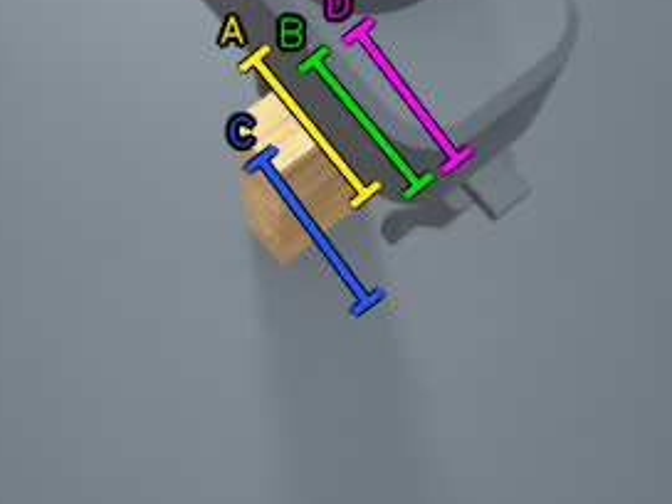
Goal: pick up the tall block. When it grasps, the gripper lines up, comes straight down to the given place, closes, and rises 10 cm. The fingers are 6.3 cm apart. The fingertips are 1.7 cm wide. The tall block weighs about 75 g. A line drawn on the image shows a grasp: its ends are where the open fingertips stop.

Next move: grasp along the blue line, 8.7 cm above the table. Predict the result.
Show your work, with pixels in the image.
Open fingertips: (261, 159) and (367, 302)
Way in: a finger hits the tall block at (244, 137).
Answer: A finger hits the tall block on the way in.
